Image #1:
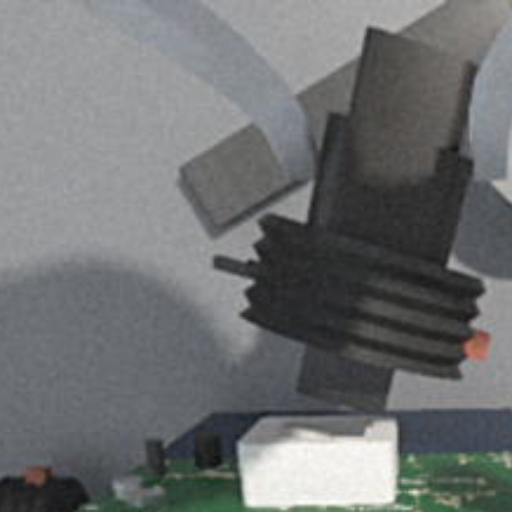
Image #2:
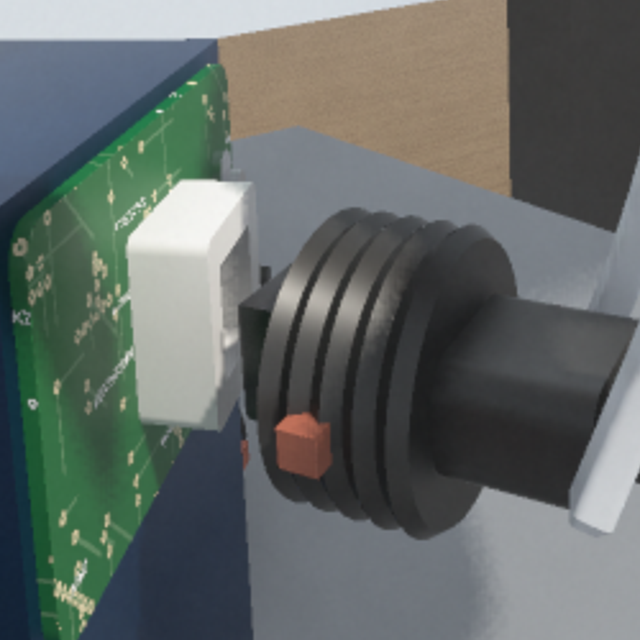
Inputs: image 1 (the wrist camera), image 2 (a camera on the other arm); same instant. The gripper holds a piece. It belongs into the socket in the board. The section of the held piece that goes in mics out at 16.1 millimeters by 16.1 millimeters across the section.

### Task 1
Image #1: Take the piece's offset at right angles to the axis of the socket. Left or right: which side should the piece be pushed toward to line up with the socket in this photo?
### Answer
left
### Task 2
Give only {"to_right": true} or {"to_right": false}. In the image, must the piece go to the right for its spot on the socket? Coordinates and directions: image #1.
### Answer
{"to_right": false}
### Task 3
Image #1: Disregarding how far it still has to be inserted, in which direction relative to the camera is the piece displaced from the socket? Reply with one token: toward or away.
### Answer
away
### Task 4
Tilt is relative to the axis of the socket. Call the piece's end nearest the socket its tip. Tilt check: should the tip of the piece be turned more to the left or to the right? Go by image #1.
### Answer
right
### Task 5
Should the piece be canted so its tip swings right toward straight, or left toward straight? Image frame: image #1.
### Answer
Right
